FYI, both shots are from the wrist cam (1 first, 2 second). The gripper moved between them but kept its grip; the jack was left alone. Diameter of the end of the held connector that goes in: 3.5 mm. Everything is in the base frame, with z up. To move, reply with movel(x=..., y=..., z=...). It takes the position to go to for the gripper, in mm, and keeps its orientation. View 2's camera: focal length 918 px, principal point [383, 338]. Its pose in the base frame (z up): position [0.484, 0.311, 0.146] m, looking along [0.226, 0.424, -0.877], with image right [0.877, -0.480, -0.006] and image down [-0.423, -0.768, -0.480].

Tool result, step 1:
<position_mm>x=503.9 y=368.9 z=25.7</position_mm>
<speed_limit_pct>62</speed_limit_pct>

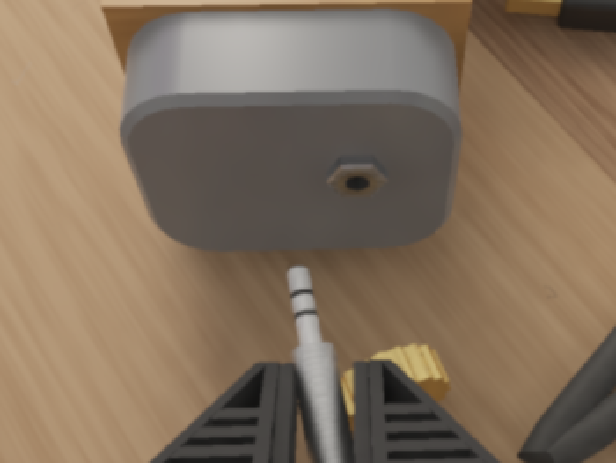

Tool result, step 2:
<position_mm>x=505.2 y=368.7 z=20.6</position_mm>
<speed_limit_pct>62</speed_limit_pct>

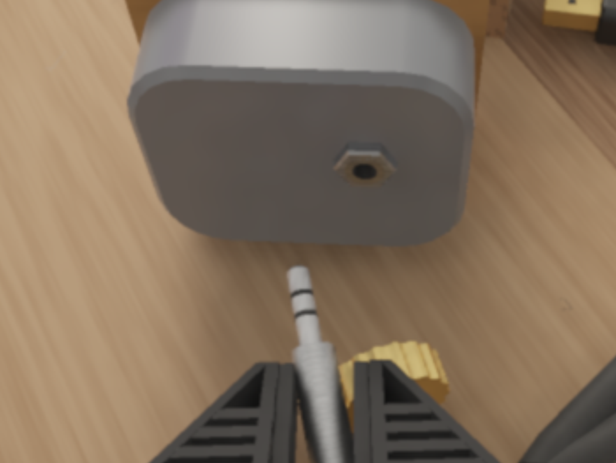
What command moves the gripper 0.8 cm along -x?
movel(x=497.2, y=368.7, z=20.6)
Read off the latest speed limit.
62%
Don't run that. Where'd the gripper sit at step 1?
x=503.9 y=368.9 z=25.7
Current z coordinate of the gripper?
20.6 mm
